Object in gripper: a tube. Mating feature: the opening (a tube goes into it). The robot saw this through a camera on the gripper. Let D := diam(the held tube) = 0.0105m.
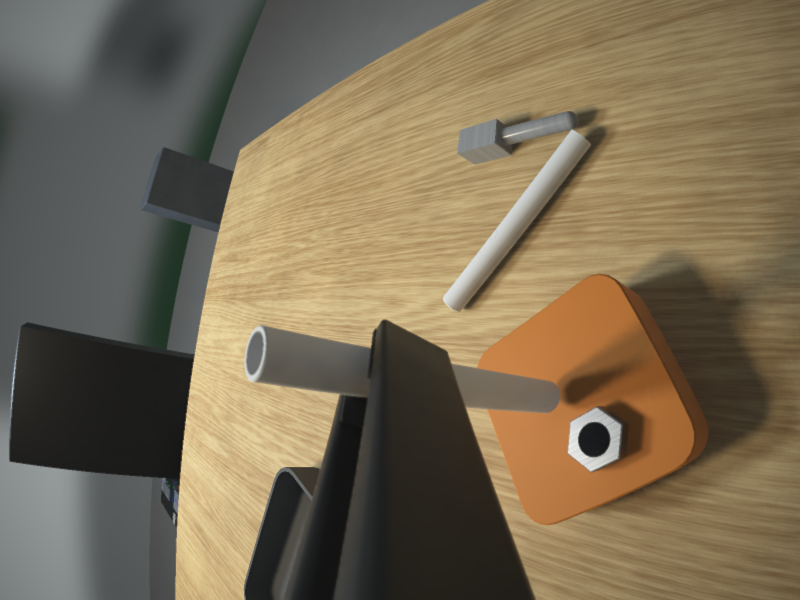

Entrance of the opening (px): (593, 439)
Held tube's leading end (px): (545, 396)
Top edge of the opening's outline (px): (594, 421)
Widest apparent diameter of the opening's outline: 36 px
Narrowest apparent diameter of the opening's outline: 32 px
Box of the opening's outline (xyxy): [577, 421, 610, 457]
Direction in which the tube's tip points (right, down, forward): [0.76, 0.22, 0.61]
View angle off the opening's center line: 23°
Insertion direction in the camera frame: [0.73, 0.20, 0.65]
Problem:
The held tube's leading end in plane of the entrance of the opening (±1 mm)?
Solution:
Yes
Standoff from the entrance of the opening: 0 mm
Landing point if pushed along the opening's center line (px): (546, 396)
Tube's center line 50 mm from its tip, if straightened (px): (441, 388)
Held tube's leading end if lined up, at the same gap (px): (593, 439)
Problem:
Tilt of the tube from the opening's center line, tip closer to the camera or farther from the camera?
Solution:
Closer
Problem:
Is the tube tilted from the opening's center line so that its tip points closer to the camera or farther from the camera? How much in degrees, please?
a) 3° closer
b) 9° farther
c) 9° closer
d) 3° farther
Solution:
a
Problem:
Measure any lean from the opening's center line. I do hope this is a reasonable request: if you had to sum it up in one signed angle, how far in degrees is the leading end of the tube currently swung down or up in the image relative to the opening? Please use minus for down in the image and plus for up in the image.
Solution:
-2°
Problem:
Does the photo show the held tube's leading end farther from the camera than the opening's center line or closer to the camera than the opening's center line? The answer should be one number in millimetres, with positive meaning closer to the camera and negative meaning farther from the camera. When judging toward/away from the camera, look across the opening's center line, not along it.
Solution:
-17
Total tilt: 3°
